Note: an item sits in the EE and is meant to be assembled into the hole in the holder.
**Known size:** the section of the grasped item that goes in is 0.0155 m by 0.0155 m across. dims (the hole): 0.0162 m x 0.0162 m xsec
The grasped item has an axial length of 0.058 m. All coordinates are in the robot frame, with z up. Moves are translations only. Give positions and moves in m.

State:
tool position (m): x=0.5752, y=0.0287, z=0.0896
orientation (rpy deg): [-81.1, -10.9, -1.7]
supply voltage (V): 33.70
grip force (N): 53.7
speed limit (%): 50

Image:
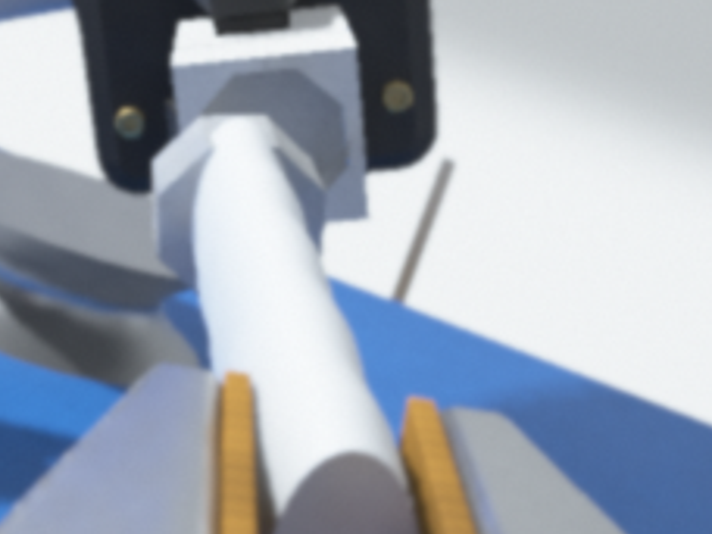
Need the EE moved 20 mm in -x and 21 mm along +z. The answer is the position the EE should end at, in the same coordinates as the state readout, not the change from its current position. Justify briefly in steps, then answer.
Now at x=0.5752, y=0.0287, z=0.0896
Move by x=-0.0200, y=0.0000, z=0.0210
x: 0.5752 - 0.0200 = 0.5552
y: 0.0287 + 0.0000 = 0.0287
z: 0.0896 + 0.0210 = 0.1106
Final answer: x=0.5552, y=0.0287, z=0.1106
